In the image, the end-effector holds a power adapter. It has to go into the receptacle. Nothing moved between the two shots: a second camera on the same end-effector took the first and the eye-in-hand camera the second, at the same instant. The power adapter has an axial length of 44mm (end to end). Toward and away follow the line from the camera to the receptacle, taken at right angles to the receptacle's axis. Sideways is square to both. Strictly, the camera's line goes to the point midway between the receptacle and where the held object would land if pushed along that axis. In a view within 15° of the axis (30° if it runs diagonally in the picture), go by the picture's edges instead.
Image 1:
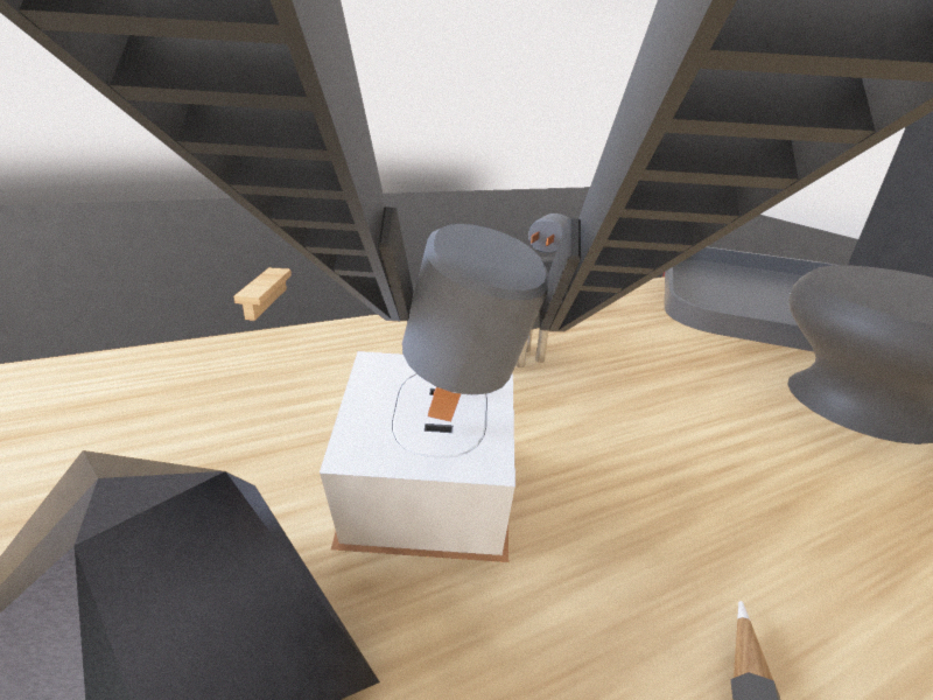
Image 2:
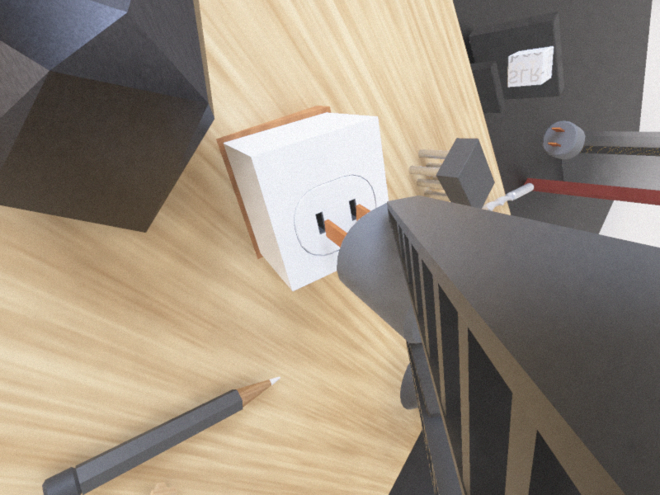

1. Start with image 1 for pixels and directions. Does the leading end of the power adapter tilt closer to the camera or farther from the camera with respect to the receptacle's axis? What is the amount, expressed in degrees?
6° closer

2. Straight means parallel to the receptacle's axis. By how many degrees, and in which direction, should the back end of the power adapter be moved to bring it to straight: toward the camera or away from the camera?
6°, toward the camera

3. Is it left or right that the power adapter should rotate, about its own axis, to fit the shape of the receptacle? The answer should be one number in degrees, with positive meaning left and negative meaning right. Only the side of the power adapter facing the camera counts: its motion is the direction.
0

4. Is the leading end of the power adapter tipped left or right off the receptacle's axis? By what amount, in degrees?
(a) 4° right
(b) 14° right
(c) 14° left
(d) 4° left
c
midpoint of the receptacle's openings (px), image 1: (440, 409)
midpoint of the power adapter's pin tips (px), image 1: (441, 401)
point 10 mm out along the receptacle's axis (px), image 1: (441, 384)
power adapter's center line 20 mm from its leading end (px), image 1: (460, 342)
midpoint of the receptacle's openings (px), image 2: (337, 216)
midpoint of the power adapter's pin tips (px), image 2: (342, 219)
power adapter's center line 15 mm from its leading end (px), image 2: (373, 241)
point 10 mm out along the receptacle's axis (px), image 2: (353, 225)
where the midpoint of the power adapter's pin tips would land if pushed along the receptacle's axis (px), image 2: (337, 216)
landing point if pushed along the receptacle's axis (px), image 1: (440, 410)

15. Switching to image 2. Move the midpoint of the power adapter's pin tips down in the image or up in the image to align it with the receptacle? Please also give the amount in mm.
0.1 mm up

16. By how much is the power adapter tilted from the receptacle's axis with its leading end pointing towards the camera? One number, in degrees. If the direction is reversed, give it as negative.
14
